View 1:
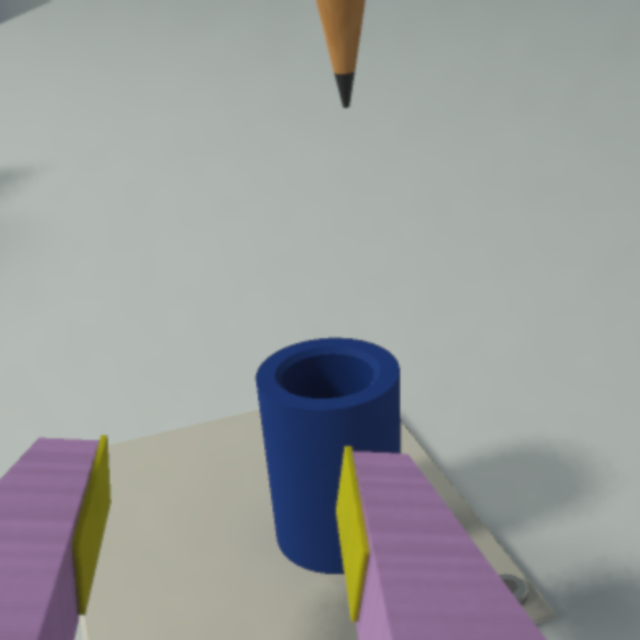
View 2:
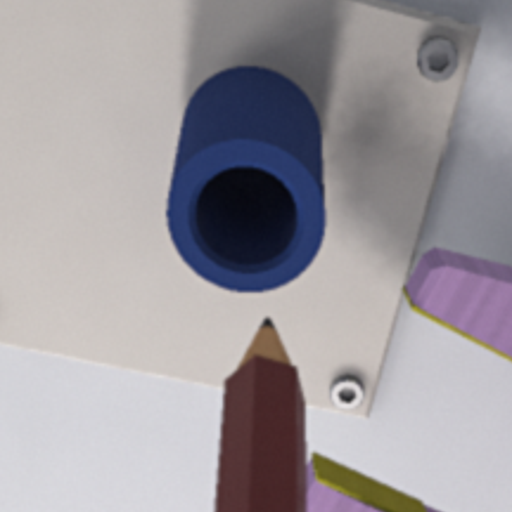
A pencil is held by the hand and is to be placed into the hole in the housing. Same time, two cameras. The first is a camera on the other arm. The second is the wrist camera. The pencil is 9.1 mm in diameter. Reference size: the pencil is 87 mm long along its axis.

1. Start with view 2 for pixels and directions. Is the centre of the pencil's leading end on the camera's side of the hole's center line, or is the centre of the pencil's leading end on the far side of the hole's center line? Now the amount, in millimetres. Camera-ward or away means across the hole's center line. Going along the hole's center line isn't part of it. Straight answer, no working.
camera's side, 3.8 mm
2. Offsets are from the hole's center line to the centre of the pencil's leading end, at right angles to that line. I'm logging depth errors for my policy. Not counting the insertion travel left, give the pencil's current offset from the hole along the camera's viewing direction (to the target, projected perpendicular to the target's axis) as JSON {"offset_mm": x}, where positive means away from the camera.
{"offset_mm": -3.8}
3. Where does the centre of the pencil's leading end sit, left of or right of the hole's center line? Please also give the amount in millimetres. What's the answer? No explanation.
right, 3.3 mm
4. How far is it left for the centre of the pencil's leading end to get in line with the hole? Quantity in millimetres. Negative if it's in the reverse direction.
3.3
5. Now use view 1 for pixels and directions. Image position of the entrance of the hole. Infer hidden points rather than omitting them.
(327, 371)
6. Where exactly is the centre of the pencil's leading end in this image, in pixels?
(346, 107)
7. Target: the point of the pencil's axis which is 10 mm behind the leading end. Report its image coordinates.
(341, 18)
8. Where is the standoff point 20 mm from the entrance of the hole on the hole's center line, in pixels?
(318, 246)
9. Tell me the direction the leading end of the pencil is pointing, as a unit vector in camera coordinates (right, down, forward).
[0.07, 0.81, 0.59]
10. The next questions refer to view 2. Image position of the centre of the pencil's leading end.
(267, 320)
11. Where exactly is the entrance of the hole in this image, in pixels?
(246, 219)
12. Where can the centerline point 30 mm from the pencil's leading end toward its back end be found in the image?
(263, 457)
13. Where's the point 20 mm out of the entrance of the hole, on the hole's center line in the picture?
(242, 280)
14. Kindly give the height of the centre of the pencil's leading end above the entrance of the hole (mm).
38.4 mm
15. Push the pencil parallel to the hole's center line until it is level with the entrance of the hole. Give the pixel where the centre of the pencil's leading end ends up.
(271, 195)
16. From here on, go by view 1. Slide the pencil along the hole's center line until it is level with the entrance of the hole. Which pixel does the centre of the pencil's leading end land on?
(359, 373)
